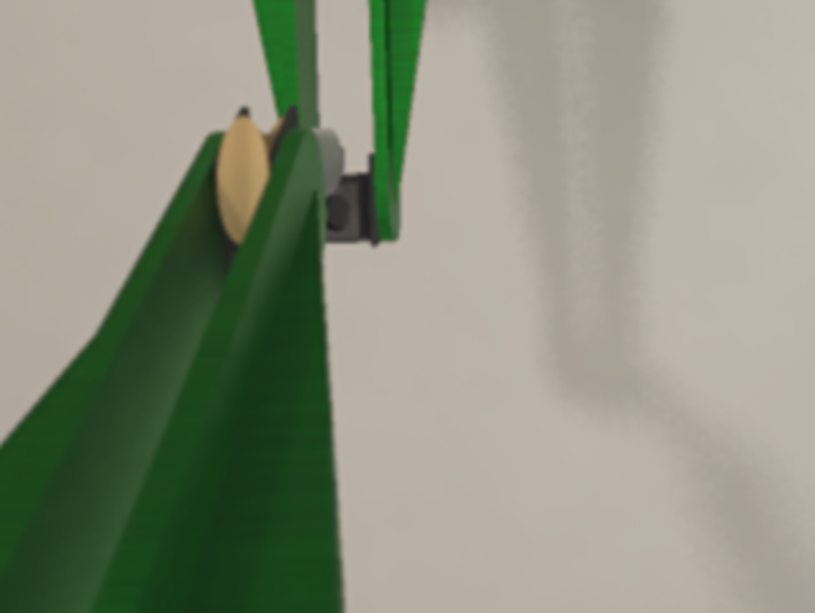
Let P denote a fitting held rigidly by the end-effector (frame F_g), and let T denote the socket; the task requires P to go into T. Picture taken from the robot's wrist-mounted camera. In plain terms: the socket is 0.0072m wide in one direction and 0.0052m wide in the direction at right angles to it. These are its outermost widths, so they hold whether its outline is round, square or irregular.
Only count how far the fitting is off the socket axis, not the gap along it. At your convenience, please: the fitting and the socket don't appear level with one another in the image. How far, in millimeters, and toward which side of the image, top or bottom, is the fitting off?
Toward the top, 10.3 mm
